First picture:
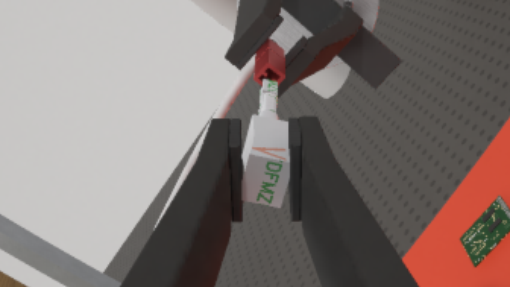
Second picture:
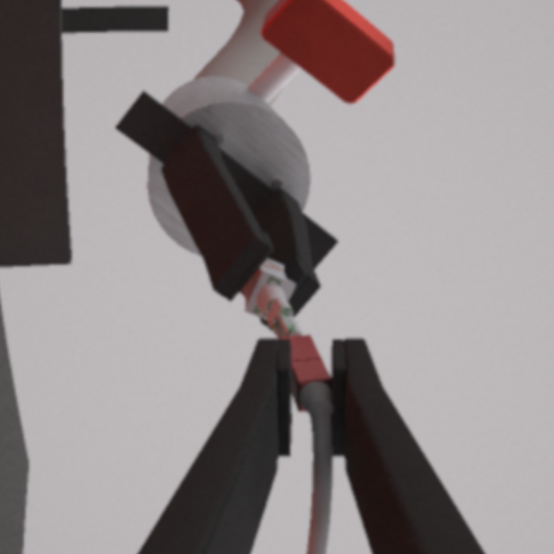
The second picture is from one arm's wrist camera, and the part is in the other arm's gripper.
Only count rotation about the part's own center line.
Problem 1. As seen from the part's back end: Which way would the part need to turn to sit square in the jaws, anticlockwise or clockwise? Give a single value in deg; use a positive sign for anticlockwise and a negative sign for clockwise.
14
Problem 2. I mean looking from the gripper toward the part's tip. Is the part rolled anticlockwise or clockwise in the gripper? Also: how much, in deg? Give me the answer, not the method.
14 deg clockwise
